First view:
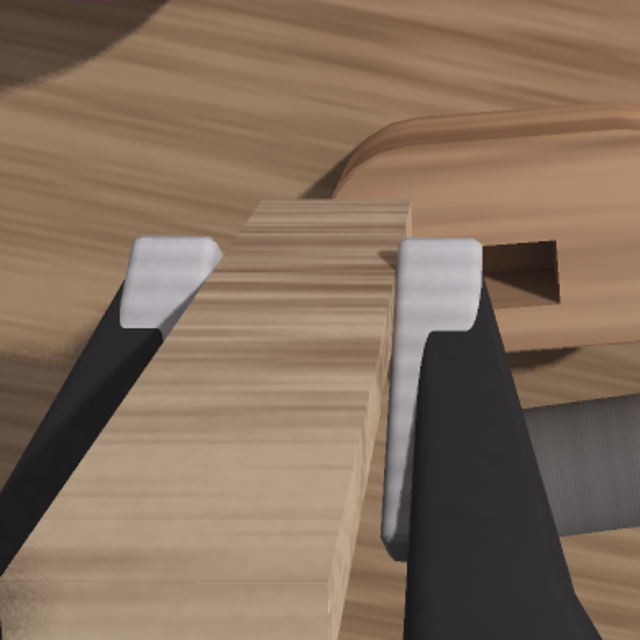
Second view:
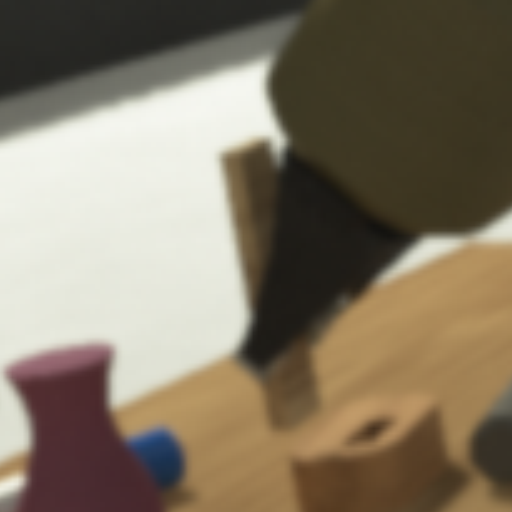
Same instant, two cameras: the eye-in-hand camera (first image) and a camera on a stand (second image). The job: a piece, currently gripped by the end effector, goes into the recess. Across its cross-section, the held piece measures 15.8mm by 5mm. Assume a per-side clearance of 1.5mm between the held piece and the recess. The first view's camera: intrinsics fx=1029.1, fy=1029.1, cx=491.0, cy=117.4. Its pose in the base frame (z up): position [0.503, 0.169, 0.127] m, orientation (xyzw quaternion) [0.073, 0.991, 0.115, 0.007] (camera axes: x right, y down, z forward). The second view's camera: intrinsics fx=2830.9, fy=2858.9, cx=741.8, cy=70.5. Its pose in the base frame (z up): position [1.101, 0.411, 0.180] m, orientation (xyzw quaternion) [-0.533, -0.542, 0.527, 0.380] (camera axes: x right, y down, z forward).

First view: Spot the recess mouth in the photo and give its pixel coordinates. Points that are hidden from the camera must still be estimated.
(478, 278)
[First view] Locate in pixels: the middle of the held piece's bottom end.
(337, 222)
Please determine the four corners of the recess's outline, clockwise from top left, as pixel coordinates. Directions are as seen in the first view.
(395, 252), (556, 240), (560, 304), (401, 316)
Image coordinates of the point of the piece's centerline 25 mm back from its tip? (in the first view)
(297, 317)
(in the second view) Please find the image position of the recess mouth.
(370, 431)
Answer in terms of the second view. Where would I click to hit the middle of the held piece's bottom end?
(296, 420)
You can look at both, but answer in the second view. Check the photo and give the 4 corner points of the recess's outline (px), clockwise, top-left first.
(339, 446), (367, 420), (400, 417), (373, 443)
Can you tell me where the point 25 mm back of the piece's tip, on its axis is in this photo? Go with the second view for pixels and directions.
(275, 309)
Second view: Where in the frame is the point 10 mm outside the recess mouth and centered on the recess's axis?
(362, 388)
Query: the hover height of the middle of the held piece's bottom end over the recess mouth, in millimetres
8.0
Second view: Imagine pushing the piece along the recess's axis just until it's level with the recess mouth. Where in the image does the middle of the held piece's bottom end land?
(302, 455)
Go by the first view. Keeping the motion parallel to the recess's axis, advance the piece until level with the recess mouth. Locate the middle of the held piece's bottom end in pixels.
(347, 199)
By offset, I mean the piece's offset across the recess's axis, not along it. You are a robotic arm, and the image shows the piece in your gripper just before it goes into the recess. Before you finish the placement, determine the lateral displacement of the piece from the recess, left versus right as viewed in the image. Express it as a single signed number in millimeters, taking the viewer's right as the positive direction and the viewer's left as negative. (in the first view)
-16.6 mm
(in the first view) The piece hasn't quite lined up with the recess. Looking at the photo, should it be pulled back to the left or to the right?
It should be pulled back to the right.
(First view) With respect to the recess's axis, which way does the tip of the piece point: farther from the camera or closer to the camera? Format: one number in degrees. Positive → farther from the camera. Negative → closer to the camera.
1
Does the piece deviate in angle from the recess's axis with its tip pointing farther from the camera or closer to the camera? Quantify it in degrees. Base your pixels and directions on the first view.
1° farther
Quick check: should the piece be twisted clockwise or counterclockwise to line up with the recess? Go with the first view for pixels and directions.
counterclockwise
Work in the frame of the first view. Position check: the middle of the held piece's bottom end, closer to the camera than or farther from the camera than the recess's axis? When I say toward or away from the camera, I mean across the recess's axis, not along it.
Closer
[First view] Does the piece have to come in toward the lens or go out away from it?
out
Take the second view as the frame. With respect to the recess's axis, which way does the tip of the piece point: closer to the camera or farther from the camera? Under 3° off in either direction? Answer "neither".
neither
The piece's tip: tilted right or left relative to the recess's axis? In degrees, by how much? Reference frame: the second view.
0°
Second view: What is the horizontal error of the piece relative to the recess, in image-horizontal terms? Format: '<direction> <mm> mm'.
left 15.5 mm
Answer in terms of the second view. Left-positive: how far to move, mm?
-15.5 mm
